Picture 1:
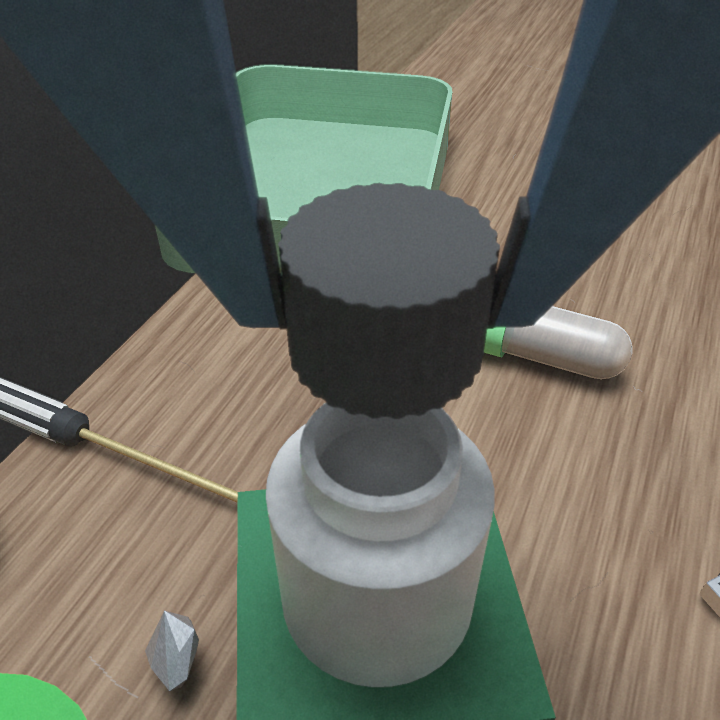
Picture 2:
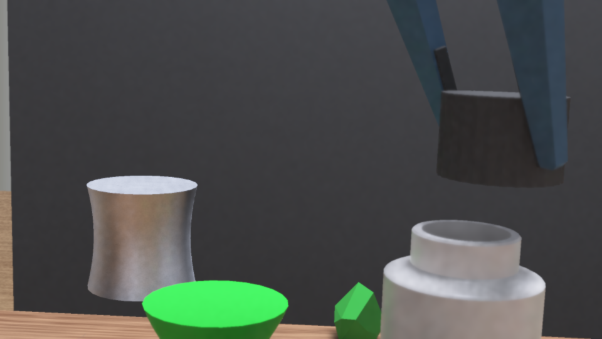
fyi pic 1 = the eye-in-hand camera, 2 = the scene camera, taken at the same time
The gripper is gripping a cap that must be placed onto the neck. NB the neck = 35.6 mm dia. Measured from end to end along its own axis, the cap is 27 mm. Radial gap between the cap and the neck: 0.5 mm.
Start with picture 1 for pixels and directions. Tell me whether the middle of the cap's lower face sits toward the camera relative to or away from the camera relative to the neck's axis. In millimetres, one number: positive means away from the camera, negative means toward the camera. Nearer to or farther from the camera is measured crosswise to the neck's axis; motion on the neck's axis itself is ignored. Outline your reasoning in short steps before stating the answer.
Picture 1: bottom at (385, 347), neck at (381, 441)
Picture 2: bottom at (498, 176), neck at (465, 231)
Let g be the gap along the axis, d the offset away from picture 1's camera, and s the offset to the right in picture 1
s ≈ 0.4 mm
In picture 1 it looks 19.9 mm out along the axis: 0.65 g + 0.76 d = 19.9
In picture 2 it looks 18.8 mm out along the axis: 0.98 g + 0.11 d - 0.18 s = 18.8
Solving: g = 18.1 mm, d = 10.7 mm
Answer: 10.7
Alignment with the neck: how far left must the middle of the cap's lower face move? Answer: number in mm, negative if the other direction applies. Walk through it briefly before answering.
Bottom at (385, 347), neck at (381, 441)
Gap along the axis ≈ 18.0 mm
Pushed straight on, it lands at (384, 405)
Its miss has a component of 2.0 px right
Scale that way ≈ 4.48 px/mm
Offset = 2.0 / 4.48 = 0.4 mm
Answer: 0.4
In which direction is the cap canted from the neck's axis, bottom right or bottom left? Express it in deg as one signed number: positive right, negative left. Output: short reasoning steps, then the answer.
Bottom at (385, 347)
20 mm back along its center line: (387, 270)
If it were straight, that would be at (387, 270)
The difference has a component of 0.1 px right
At about 5.18 px/mm, that's 0.1 / 5.18 = 0.0 mm
Its back end leans asin(0.0 / 20) = 0° that way
Answer: 0
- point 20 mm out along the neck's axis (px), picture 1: (382, 376)
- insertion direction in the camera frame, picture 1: [0.00, 0.73, 0.69]
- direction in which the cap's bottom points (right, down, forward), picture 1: [0.00, 0.73, 0.69]
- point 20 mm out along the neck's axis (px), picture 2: (470, 171)
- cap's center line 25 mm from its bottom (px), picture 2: (504, 101)
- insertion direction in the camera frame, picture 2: [-0.04, 0.99, 0.15]
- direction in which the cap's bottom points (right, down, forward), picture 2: [-0.04, 0.99, 0.15]
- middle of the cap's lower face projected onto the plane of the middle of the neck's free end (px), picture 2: (494, 229)
